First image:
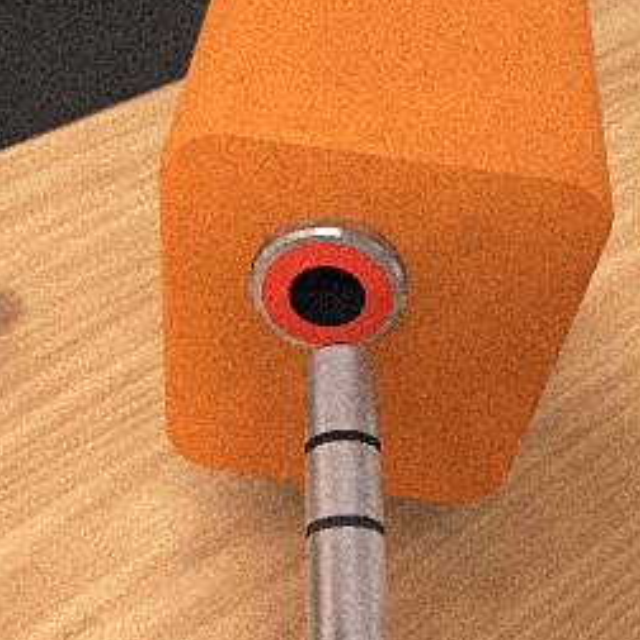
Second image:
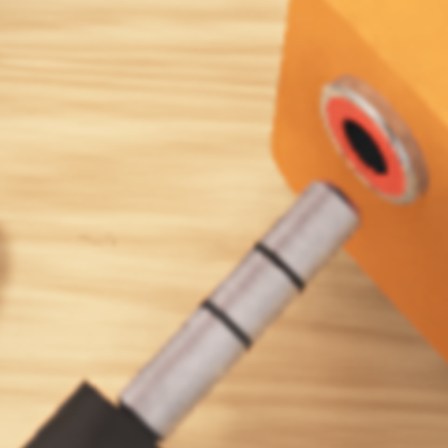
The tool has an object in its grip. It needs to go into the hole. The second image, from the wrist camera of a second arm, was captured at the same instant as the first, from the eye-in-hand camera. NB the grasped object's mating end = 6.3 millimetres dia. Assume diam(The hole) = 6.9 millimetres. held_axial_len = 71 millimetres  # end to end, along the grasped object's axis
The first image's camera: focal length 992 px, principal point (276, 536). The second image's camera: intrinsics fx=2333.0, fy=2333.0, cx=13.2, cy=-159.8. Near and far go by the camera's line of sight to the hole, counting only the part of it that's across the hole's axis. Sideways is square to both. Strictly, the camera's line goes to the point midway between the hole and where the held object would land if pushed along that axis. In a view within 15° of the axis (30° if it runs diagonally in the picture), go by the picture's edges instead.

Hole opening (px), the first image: (326, 296)
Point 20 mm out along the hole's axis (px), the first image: (302, 472)
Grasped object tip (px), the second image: (343, 196)
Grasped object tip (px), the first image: (340, 355)
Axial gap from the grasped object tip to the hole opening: 4 mm
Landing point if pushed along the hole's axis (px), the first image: (343, 323)
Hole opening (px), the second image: (365, 146)
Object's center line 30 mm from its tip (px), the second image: (134, 426)
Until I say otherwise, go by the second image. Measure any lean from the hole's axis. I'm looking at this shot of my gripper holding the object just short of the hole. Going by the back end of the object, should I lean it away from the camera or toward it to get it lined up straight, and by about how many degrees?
Toward the camera, 10°
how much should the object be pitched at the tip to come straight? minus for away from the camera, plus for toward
-10°
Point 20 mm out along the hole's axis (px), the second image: (205, 261)
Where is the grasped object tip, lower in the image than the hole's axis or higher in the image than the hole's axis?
Lower
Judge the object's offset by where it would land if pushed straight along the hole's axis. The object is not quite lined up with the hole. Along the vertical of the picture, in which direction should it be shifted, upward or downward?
Upward
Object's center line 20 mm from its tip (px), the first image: (346, 570)
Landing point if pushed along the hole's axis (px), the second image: (375, 173)
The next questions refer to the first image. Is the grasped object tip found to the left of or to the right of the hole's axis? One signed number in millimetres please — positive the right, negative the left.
2
